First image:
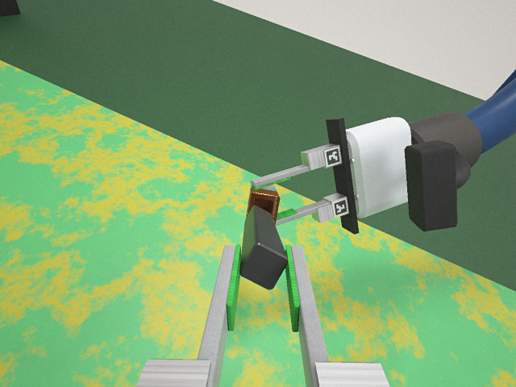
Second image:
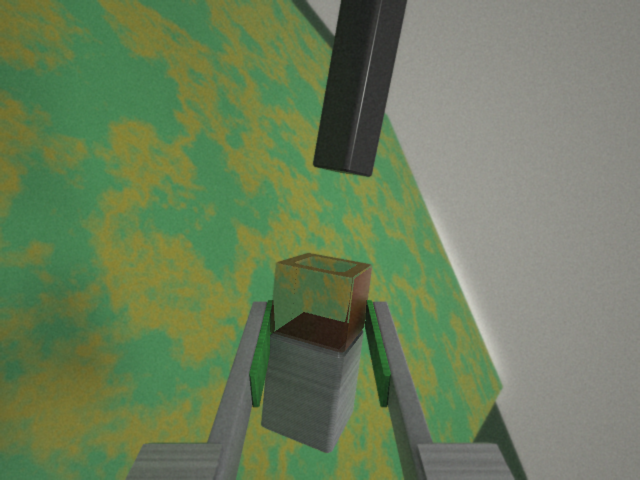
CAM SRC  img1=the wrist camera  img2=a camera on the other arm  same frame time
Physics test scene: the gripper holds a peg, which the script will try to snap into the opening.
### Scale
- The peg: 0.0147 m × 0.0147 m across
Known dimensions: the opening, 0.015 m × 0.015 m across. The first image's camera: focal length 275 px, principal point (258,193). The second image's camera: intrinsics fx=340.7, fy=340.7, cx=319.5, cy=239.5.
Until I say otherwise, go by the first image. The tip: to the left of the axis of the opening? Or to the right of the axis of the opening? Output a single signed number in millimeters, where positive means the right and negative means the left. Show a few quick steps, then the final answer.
Tip at (257,218), opening at (262,209)
Gap along the axis ≈ 29.0 mm
Pushed straight in, it lands at (257,208)
Its miss has a component of 5.4 px to the left
Scale that way ≈ 1.24 px/mm
Offset = 5.4 / 1.24 = 4.4 mm
Answer: -4.4
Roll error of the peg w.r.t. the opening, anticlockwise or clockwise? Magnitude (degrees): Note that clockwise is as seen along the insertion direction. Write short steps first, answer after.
Across its tip, its midline runs from (249,213) to (266,222)
Matched to the opening, that would run from (248,216) to (267,219)
So it's rolled about 19° clockwise
Answer: Clockwise, 19°
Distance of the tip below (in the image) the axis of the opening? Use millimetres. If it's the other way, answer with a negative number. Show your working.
Tip at (257,218), opening at (262,209)
Gap along the axis ≈ 29.0 mm
Pushed straight in, it lands at (257,208)
Its miss has a component of 0.9 px toward the top of the picture
Scale that way ≈ 1.2 px/mm
Offset = 0.9 / 1.2 = 0.8 mm
Answer: -0.8
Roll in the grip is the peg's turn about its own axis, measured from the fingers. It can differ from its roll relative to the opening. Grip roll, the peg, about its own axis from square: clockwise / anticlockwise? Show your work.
Across its tip, its midline runs from (249,213) to (266,222)
Square in the fingers, that would run from (248,218) to (267,218)
So it's rolled about 28° clockwise
Answer: Clockwise
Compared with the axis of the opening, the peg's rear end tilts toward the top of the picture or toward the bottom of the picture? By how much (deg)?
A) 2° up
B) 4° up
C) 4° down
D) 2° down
B
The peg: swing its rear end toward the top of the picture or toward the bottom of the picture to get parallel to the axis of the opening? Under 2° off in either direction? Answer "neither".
Down
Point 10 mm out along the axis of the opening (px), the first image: (263,212)
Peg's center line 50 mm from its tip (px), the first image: (260,237)
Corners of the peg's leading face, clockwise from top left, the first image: (254,205), (270,214), (261,230), (245,221)
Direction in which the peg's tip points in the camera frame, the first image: [-0.03, -0.11, 0.99]
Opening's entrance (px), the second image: (326,263)
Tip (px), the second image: (342,172)
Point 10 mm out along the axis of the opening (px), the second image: (330,232)
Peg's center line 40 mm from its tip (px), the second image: (367,37)
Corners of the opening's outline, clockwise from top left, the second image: (295,262), (314,256), (356,264), (341,272)
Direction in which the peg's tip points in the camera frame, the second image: [-0.18, 0.97, 0.17]
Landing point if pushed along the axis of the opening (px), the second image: (331,261)
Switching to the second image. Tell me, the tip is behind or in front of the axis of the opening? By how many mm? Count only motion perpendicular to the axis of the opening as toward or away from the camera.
Behind, 4.1 mm
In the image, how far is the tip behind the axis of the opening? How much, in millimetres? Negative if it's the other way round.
4.1
